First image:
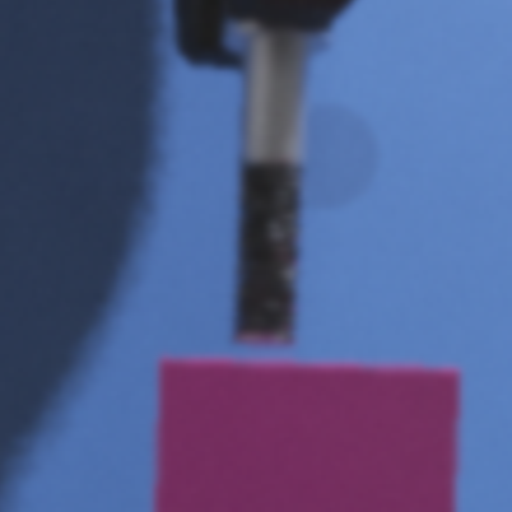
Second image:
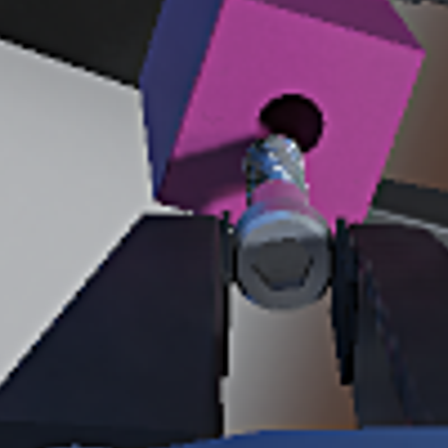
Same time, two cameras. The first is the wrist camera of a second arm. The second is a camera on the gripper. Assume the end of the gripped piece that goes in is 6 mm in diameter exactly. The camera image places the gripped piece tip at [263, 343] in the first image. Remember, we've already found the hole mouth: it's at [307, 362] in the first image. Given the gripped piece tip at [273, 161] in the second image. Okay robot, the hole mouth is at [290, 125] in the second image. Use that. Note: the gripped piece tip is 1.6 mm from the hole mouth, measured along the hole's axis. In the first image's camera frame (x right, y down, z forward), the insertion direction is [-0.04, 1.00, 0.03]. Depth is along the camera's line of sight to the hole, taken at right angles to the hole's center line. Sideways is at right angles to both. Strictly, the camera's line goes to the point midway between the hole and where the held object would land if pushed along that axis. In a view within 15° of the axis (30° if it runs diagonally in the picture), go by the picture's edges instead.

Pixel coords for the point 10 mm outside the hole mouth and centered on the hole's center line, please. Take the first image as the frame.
[312, 245]
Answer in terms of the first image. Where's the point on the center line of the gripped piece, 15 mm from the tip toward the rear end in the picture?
[271, 169]
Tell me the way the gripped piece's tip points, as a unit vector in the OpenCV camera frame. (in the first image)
[-0.05, 1.00, -0.06]
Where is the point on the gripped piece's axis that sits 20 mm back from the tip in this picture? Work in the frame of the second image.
[279, 225]
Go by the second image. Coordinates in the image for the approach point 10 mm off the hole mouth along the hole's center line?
[302, 157]
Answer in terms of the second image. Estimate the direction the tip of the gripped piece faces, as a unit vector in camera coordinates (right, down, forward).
[0.07, -0.21, 0.98]
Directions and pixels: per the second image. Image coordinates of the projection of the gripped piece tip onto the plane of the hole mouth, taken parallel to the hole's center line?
[271, 156]
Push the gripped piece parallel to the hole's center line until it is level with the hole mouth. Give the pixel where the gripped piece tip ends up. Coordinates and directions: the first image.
[262, 361]
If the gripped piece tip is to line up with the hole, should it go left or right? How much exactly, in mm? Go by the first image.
3.8 mm right
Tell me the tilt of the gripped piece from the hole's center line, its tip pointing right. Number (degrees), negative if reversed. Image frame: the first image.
0
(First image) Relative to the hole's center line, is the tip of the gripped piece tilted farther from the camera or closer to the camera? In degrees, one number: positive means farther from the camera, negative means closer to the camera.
-5
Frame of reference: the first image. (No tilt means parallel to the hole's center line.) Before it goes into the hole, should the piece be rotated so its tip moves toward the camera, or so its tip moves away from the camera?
It should be rotated so its tip moves away from the camera.
